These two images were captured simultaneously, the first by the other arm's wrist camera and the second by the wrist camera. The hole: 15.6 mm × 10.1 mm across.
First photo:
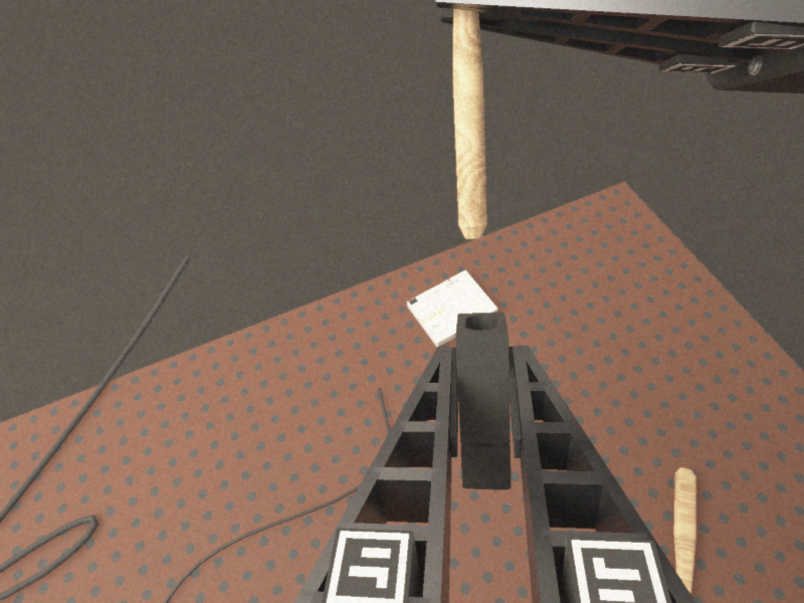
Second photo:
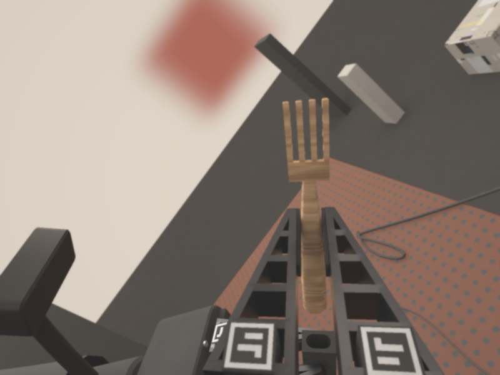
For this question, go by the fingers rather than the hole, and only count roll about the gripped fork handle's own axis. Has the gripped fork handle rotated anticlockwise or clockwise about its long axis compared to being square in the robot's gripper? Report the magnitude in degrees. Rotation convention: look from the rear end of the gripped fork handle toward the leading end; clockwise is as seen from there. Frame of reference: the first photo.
clockwise, 1°

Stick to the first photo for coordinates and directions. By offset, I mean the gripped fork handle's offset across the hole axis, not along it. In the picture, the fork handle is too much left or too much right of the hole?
Too much left

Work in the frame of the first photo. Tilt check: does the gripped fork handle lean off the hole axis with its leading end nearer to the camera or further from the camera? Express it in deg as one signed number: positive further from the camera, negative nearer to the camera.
0
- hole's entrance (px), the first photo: [481, 322]
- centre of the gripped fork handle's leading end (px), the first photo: [473, 236]
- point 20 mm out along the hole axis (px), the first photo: [479, 259]
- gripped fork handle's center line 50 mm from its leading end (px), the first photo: [467, 56]
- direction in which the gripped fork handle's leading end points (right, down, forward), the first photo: [0.07, 0.96, 0.25]
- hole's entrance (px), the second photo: [318, 341]
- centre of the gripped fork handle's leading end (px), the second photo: [315, 310]
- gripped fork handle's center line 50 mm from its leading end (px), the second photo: [312, 246]
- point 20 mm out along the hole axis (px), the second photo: [317, 320]
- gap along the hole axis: 27 mm
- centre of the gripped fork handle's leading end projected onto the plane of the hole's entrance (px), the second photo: [316, 338]
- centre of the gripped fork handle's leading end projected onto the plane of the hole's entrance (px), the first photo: [476, 323]

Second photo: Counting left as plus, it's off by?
1 mm

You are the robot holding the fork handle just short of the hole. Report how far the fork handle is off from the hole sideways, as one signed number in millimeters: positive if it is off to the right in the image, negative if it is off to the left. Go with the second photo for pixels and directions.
-1 mm
